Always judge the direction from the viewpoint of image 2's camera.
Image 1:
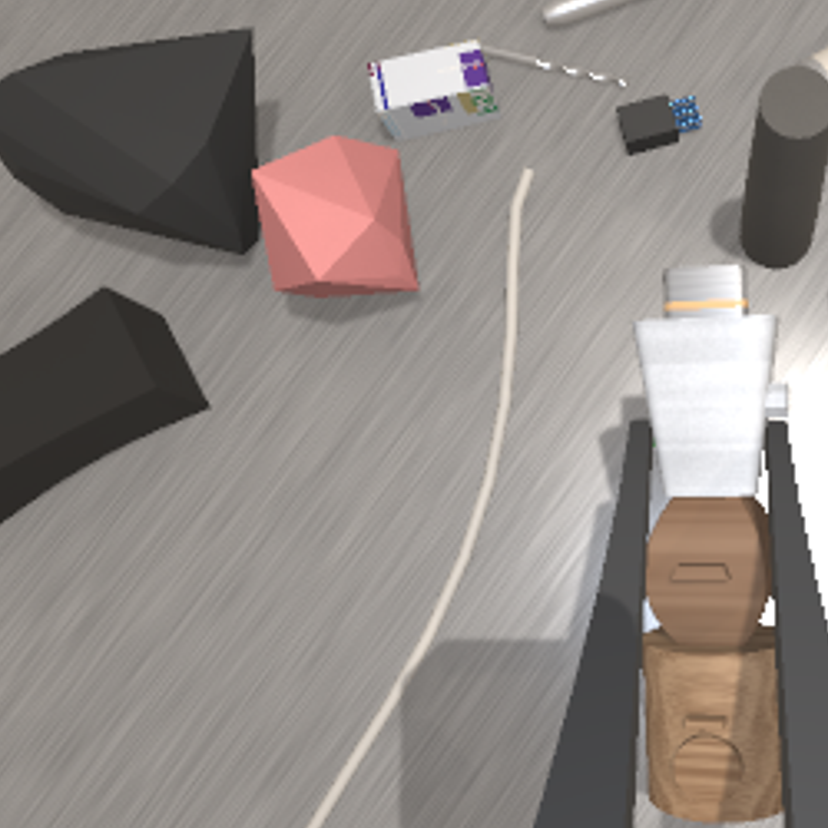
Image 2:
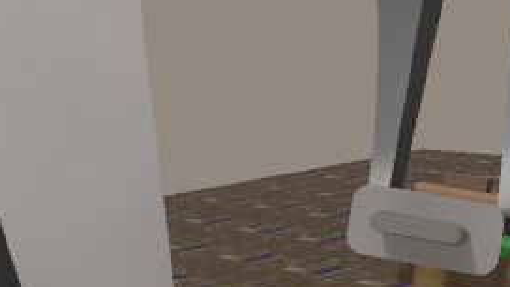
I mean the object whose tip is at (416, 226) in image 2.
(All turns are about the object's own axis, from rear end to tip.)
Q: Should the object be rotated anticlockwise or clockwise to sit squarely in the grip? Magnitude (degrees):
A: 11° anticlockwise
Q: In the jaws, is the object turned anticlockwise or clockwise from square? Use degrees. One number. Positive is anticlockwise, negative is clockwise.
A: -11
